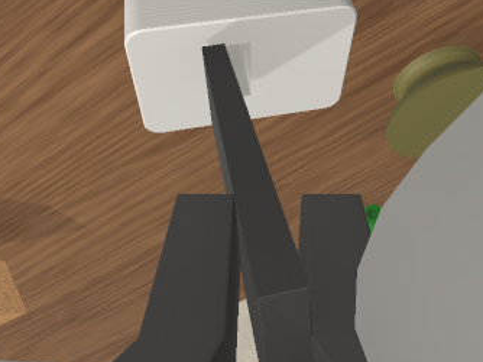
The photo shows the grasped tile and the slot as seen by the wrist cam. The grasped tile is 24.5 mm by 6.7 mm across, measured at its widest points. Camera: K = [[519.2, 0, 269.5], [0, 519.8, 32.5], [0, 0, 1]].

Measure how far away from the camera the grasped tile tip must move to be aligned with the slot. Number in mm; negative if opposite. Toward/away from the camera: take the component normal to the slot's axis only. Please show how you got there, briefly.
Tip at (217, 83), slot at (238, 72)
Gap along the axis ≈ 7.3 mm
Pushed straight in, it lands at (214, 65)
Its miss has a component of 11.5 px closer to the camera
Scale that way ≈ 2.08 px/mm
Offset = 11.5 / 2.08 = 5.5 mm
So: 5.5
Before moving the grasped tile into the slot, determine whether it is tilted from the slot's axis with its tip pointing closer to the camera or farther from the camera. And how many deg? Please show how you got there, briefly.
If it were straight, the grasped tile would be seen about 51° from end-on
It's seen about 24° from end-on
Its back end leans 51 - 24 = 27° closer to the camera, so its tip points farther from the camera
So: Farther, 27 degrees
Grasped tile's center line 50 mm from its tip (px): (242, 178)
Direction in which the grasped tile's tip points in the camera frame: [-0.20, -0.31, 0.93]
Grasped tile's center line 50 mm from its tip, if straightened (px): (246, 248)
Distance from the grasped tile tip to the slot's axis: 8.8 mm
